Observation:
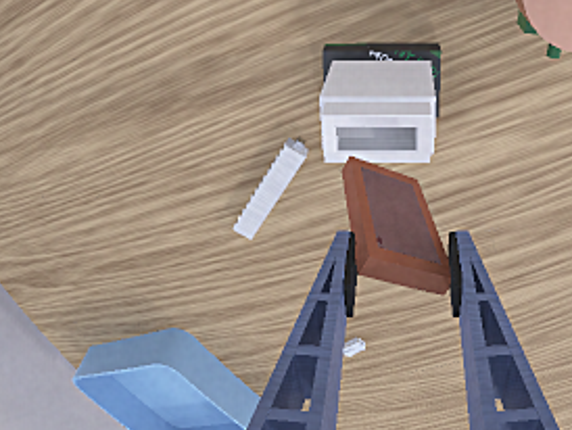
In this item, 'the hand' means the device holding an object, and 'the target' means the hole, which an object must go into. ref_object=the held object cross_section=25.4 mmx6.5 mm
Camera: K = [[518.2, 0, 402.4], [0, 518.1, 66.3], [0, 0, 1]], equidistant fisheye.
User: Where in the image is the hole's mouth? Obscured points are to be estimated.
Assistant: [376, 140]

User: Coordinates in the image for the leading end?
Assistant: [380, 175]

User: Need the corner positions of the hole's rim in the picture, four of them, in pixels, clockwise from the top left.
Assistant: [335, 128], [416, 128], [416, 151], [337, 151]

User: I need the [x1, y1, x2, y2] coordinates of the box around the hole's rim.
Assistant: [335, 128, 416, 151]

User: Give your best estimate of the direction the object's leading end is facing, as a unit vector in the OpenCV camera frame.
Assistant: [-0.18, -0.35, 0.92]

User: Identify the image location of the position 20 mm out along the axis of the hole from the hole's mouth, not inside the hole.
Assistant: [373, 170]

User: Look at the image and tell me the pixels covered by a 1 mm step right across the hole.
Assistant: 2.9

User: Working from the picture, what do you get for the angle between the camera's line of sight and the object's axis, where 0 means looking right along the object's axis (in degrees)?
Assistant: 33.4

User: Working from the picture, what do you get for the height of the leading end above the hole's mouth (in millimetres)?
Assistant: 12

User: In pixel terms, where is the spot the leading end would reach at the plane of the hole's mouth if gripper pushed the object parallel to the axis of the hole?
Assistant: [381, 156]

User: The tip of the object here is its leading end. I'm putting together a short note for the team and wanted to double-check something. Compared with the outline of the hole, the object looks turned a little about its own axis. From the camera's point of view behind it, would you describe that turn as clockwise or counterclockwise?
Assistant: Clockwise

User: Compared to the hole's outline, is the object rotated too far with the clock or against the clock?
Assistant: with

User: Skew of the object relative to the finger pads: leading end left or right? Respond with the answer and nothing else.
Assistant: left

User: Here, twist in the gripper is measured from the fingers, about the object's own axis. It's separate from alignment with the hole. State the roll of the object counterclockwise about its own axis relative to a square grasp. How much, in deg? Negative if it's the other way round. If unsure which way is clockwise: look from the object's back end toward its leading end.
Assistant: -27.8

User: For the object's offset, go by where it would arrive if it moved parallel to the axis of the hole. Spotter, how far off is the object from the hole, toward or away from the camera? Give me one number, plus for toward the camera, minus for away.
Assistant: -7 mm

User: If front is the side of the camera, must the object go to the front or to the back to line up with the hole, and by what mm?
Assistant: To the front, 7 mm.
